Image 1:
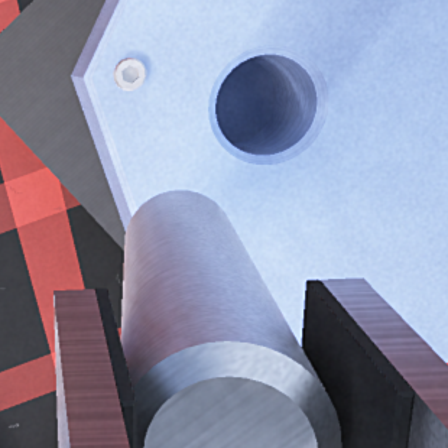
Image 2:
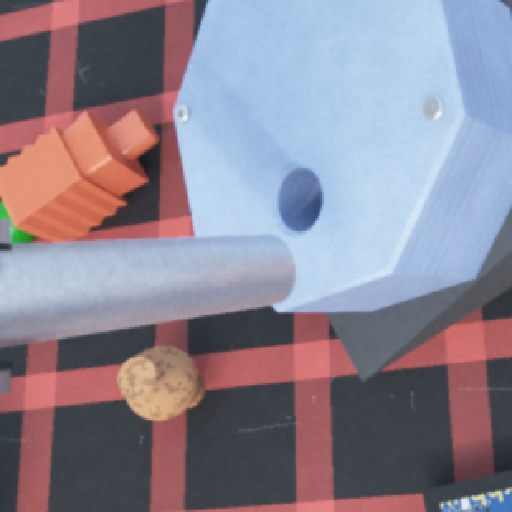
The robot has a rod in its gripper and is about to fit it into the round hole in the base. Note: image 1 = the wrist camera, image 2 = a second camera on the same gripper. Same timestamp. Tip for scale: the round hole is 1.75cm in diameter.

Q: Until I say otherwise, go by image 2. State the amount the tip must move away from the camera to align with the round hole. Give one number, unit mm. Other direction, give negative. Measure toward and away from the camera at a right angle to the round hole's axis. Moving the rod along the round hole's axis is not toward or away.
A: 20

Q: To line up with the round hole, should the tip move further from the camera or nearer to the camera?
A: Further

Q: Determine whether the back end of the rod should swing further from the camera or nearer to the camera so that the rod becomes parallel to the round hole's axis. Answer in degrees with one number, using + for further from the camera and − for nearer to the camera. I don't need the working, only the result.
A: 1.3

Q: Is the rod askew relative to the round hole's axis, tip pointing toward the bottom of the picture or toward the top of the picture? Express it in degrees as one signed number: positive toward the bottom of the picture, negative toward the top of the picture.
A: -6.8

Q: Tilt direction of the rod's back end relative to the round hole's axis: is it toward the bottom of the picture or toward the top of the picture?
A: Down
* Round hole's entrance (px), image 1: [268, 105]
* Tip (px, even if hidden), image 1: [178, 240]
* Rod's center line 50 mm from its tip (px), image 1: [201, 339]
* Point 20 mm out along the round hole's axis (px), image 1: [303, 111]
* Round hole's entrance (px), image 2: [295, 199]
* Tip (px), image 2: [276, 268]
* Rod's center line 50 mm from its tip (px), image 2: [53, 290]
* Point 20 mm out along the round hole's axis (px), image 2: [235, 188]
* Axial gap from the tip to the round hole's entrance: 23 mm
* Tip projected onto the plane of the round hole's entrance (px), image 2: [343, 272]
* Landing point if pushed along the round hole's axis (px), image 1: [156, 216]

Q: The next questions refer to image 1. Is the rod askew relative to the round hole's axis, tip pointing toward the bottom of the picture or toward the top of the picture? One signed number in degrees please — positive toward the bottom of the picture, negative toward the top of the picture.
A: -1.2

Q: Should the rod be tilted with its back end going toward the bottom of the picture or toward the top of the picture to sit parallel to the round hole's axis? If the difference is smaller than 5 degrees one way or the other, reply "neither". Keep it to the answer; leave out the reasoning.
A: neither
